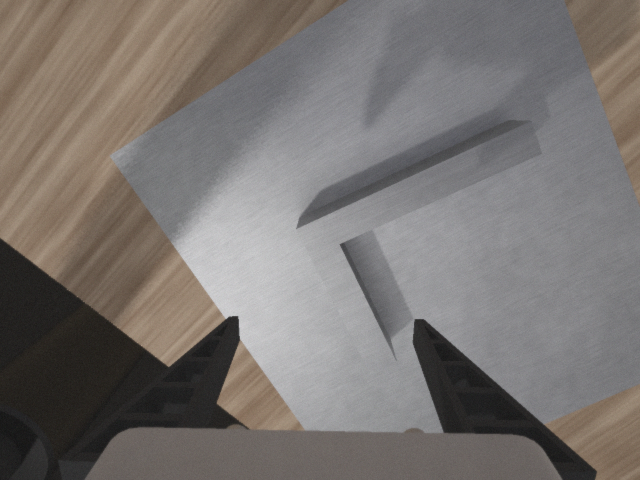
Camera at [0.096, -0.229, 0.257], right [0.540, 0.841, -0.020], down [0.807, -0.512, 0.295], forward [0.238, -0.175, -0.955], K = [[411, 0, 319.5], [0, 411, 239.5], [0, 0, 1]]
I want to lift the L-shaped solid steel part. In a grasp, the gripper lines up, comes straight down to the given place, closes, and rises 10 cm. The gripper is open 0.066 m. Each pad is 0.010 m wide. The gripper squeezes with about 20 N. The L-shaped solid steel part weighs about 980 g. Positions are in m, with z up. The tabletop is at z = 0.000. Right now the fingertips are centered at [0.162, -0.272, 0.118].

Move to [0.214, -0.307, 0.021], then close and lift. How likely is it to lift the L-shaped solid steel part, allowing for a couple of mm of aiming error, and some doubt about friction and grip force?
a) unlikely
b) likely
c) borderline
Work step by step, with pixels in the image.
Open fingertips: [272, 339] and [374, 341]
Their height above the table: 0.021 m
Way in: a finger hits the L-shaped solid steel part at [375, 354].
Answer: a

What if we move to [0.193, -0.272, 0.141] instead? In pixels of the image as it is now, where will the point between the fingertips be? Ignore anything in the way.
[374, 430]

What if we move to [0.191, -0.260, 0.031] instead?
[369, 283]

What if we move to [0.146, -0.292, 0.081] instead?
[271, 283]

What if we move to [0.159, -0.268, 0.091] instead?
[329, 288]

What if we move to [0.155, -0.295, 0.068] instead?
[280, 291]

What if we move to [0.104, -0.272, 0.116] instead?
[237, 201]

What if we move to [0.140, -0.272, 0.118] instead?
[293, 283]

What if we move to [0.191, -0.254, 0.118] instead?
[404, 365]
